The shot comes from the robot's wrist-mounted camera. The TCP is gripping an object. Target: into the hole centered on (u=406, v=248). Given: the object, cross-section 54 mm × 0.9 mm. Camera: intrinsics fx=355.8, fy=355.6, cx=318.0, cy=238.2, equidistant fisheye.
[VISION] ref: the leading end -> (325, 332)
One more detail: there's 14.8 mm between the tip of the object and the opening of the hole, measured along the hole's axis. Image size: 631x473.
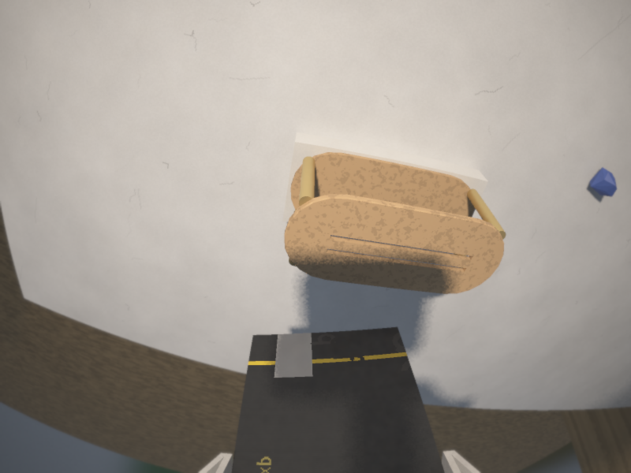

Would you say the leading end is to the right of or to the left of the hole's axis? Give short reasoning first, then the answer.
Leading end at (325, 332), hole at (406, 248)
Gap along the axis ≈ 14.8 mm
Pushed straight in, it lands at (325, 303)
Its miss has a component of 88.0 px left
Scale that way ≈ 2.67 px/mm
Offset = 88.0 / 2.67 = 33.0 mm
Answer: left
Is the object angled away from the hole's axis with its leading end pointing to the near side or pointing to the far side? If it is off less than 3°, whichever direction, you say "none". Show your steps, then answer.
If it were straight, the object would be seen about 52° from end-on
It's seen about 40° from end-on
Its rear end leans 52 - 40 = 12° to the near side, so its leading end points to the far side
Answer: far side
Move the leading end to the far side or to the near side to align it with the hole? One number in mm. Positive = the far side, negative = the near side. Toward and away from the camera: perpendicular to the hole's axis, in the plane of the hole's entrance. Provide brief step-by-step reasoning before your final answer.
Leading end at (325, 332), hole at (406, 248)
Gap along the axis ≈ 14.8 mm
Pushed straight in, it lands at (325, 303)
Its miss has a component of 43.0 px to the far side
Scale that way ≈ 1.93 px/mm
Offset = 43.0 / 1.93 = 22.3 mm
Answer: -22.3
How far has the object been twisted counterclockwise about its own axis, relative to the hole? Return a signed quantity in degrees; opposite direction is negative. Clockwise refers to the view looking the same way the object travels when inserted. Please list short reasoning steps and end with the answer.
Across its leading end, its midline runs from (256, 335) to (393, 327)
Matched to the hole, that would run from (256, 323) to (391, 338)
So it's rolled about 12° counterclockwise
Answer: 12
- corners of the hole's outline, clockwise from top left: (331, 235), (472, 256), (469, 260), (330, 239)
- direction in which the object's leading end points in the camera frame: [-0.04, -0.42, 0.91]
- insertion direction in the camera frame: [0.00, -0.60, 0.80]
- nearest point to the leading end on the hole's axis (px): (414, 276)
